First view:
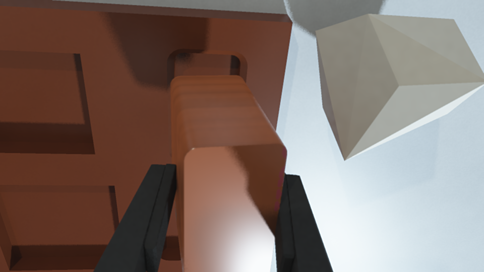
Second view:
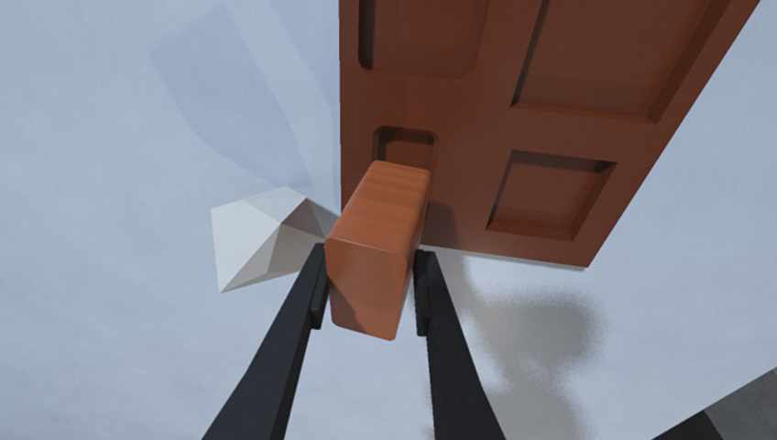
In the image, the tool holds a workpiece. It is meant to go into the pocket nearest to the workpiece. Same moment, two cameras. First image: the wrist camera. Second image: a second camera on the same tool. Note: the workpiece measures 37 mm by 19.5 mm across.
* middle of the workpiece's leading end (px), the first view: [206, 137]
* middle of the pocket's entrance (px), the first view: [205, 111]
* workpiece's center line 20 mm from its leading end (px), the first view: [218, 178]
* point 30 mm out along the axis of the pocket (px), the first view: [206, 169]
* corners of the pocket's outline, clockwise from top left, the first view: [173, 54], [241, 57], [233, 159], [174, 158]
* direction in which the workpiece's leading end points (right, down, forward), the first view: [-0.22, -0.48, 0.85]
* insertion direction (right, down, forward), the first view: [-0.08, -0.55, 0.83]
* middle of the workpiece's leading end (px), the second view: [396, 212]
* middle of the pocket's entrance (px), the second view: [401, 180]
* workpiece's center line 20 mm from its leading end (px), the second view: [380, 253]
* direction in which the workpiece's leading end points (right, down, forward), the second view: [0.25, -0.62, 0.74]
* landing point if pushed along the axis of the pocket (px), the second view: [401, 185]
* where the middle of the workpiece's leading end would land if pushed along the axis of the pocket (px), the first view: [206, 106]

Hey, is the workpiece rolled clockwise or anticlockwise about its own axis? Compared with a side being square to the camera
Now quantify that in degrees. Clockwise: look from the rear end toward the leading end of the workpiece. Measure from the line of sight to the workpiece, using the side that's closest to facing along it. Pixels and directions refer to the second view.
12 deg anticlockwise

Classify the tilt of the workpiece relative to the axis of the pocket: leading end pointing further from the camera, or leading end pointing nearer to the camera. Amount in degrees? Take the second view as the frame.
5 deg nearer

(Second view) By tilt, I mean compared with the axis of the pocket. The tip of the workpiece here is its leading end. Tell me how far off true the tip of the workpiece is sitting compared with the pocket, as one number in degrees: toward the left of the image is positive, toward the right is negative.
-7°

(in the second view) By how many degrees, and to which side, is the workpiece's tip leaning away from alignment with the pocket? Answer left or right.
7 degrees, right

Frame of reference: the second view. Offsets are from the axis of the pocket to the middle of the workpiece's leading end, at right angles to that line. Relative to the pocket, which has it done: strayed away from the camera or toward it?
away

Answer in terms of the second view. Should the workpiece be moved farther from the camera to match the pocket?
No
